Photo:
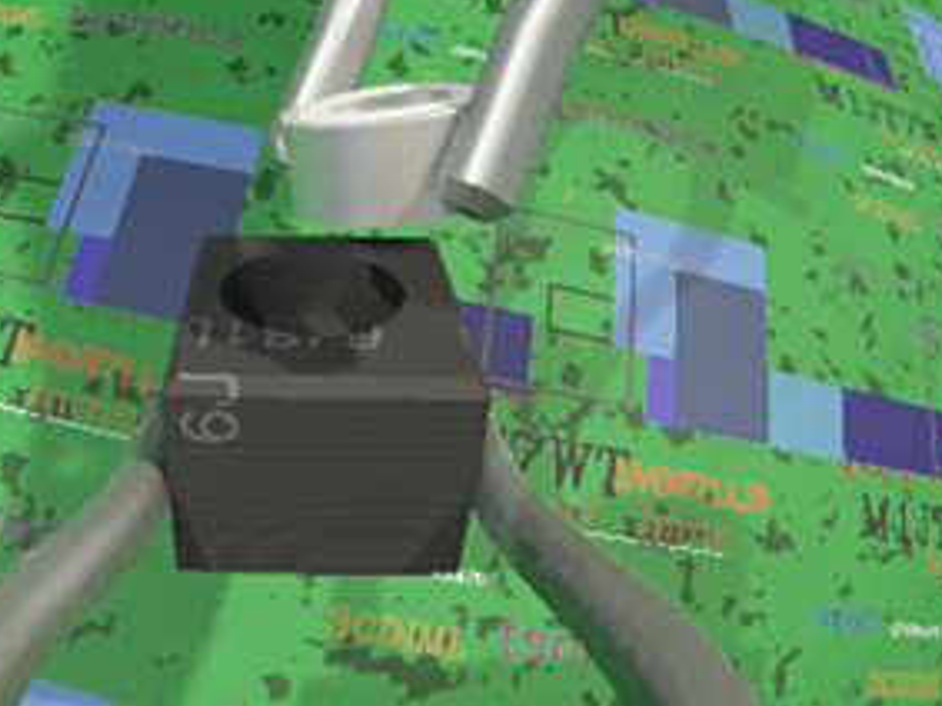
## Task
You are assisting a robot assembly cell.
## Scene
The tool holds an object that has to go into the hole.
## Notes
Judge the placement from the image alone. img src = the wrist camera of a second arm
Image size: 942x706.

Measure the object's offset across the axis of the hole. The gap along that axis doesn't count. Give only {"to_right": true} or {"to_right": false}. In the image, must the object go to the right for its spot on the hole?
{"to_right": false}

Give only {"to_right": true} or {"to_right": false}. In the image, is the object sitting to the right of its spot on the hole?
{"to_right": true}

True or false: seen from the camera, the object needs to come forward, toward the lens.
False

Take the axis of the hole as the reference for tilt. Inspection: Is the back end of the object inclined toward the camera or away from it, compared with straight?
The back end is inclined 4.7° away from the camera.

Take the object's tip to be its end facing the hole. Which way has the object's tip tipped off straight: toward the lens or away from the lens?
Toward the lens, by 4.7°.

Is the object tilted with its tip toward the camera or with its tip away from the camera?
It's tilted 4.7° with its tip toward the camera.

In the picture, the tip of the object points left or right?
right

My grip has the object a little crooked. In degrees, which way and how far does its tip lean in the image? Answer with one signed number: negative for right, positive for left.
-10.5°

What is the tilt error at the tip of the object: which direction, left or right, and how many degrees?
Right, 10.5°
